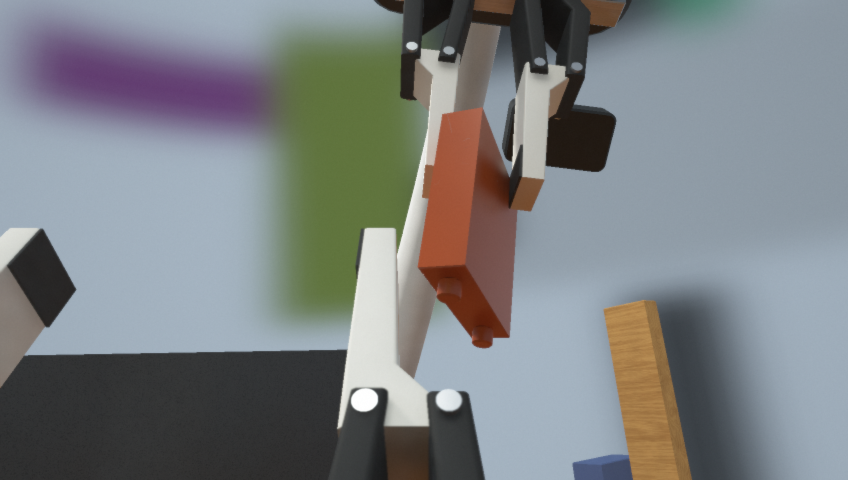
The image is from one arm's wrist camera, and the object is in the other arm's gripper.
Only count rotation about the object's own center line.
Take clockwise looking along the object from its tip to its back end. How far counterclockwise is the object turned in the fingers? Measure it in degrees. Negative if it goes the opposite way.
24
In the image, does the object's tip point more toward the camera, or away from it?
Toward
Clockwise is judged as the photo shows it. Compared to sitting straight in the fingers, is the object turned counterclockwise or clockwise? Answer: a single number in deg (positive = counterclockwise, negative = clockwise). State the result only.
24
